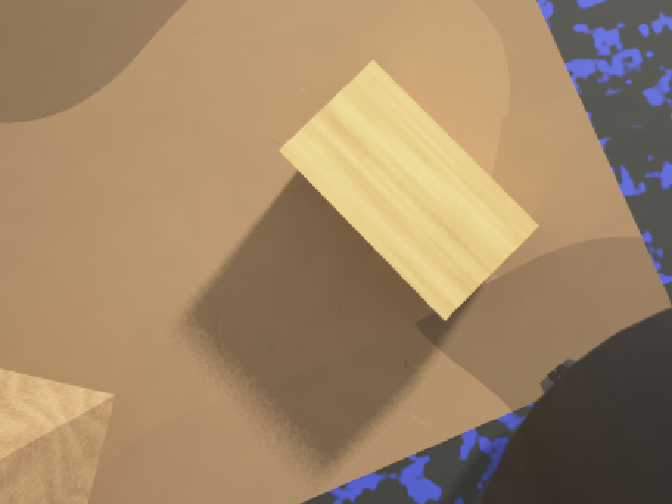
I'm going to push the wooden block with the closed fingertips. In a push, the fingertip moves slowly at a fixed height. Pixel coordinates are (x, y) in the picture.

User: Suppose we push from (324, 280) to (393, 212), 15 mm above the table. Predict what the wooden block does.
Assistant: It slides along with almost no turn.
